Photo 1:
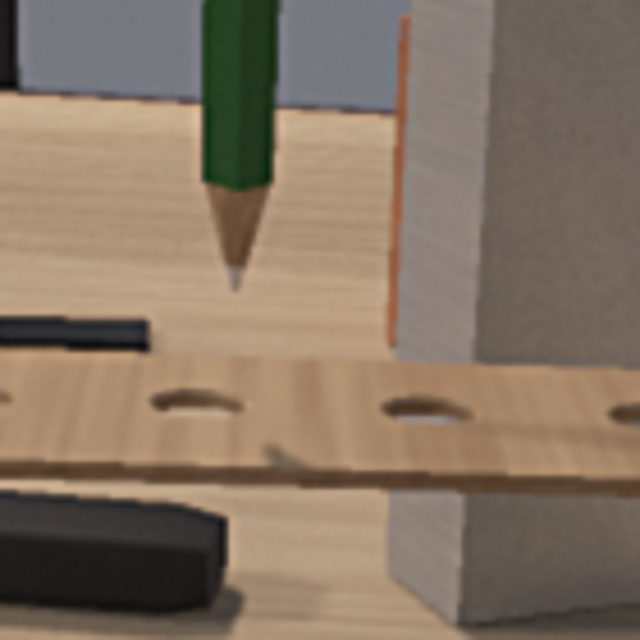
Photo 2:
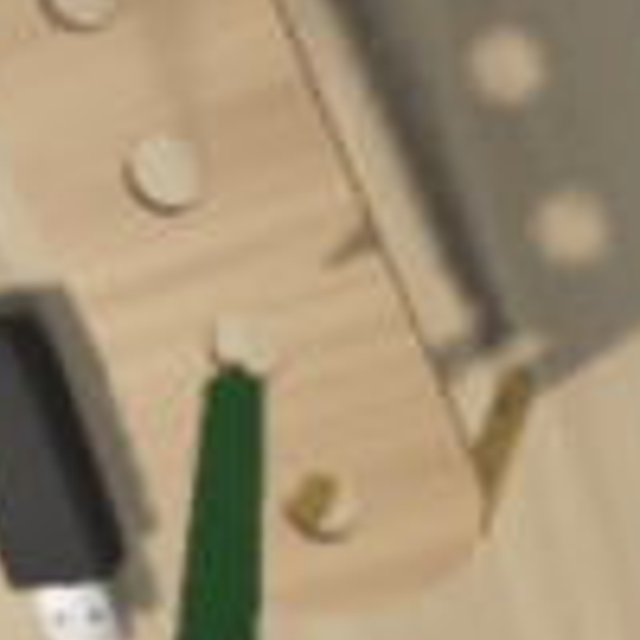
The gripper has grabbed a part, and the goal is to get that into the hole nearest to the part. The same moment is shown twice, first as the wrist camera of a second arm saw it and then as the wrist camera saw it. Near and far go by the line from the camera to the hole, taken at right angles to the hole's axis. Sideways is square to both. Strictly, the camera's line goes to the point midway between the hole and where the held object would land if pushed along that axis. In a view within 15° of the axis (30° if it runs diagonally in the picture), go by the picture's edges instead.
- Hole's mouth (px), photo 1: (199, 402)
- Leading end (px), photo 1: (235, 290)
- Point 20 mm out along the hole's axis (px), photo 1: (201, 176)
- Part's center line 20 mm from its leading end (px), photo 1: (239, 71)
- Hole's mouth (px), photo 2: (245, 347)
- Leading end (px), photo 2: (236, 359)
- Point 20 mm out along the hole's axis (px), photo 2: (187, 436)
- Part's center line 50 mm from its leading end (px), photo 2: (220, 582)
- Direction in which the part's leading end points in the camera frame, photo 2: [0.00, -0.39, 0.92]
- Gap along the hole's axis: 11 mm
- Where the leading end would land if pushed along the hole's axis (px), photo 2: (267, 312)
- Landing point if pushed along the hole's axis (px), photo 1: (233, 416)

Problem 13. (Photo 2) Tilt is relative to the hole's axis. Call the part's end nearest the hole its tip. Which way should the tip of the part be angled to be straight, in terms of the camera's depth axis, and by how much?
Toward the camera, 14.3°

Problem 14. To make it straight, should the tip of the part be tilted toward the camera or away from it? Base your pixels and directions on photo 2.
The tip should be tilted 14.3° toward the camera.

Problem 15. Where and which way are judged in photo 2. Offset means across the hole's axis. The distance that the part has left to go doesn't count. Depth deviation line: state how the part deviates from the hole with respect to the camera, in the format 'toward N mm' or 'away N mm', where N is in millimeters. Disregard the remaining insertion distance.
toward 5 mm

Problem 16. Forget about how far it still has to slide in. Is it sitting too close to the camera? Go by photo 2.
Yes

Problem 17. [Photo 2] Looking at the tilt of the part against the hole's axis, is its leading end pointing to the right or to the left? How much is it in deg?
Left, 9.6 degrees

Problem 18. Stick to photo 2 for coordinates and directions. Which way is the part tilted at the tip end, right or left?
Left

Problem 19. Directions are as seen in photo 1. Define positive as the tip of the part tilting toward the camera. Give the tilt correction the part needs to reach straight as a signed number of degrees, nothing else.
17.2

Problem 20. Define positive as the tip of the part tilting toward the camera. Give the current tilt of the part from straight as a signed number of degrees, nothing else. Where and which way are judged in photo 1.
-17.2
